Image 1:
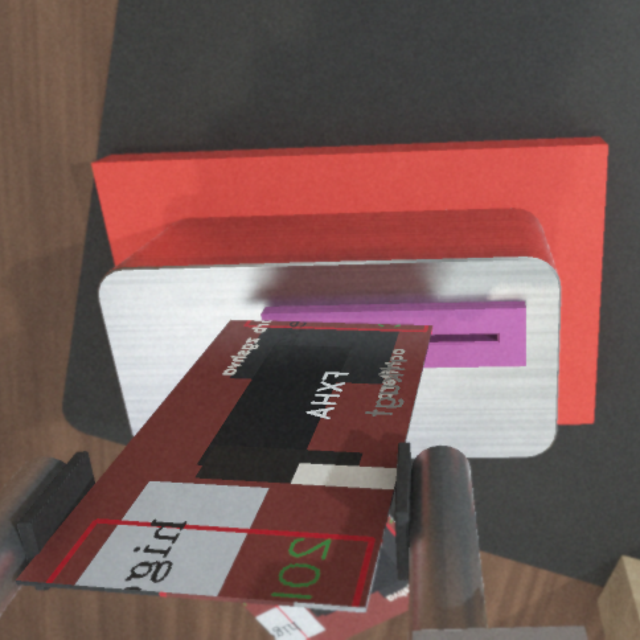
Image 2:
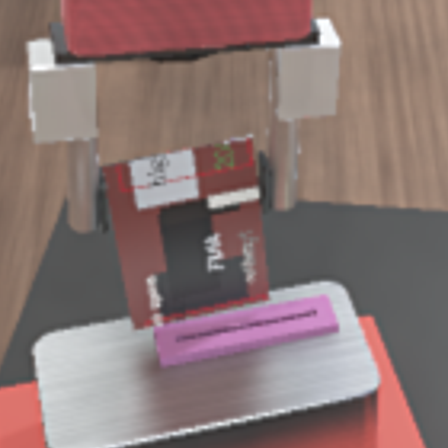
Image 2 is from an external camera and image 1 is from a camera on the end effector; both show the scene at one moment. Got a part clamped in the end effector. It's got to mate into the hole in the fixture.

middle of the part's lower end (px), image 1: (330,323)
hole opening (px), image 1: (393,340)
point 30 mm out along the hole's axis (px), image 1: (380,400)
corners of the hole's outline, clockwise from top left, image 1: (292,338), (496,334), (497,342), (293,345)
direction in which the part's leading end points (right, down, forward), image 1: [0.12, -0.41, 0.90]
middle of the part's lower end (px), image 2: (202,315)
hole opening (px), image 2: (246,325)
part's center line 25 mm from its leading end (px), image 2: (195,270)
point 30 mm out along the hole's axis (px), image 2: (244,268)
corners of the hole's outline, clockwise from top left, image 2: (176,336), (313,310), (315,314), (177,340)
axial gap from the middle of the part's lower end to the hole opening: 3.2 mm
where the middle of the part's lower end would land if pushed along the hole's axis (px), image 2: (202,320)
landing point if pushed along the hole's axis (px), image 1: (332,318)

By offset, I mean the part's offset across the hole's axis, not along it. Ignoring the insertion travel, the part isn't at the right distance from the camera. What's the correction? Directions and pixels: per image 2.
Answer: Bring it closer to the camera.

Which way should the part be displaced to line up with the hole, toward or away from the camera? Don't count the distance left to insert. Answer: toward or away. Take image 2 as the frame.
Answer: toward

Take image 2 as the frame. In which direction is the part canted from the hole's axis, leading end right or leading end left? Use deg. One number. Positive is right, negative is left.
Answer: 3

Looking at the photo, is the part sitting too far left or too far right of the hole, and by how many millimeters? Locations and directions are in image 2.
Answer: Too far left, 16.9 mm

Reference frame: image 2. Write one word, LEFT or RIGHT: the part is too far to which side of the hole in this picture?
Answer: LEFT

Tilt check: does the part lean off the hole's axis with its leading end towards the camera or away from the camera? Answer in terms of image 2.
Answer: away

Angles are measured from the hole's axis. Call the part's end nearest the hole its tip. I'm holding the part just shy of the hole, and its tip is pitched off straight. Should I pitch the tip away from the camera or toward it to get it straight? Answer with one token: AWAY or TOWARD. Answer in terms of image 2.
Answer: TOWARD

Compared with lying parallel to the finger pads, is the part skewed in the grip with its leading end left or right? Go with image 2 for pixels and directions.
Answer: right

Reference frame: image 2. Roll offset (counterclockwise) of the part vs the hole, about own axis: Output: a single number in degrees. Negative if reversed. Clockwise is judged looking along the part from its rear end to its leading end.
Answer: -1

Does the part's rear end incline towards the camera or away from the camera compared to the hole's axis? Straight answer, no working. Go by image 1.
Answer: away

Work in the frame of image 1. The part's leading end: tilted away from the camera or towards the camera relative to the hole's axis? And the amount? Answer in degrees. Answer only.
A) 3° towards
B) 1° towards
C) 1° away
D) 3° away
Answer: A
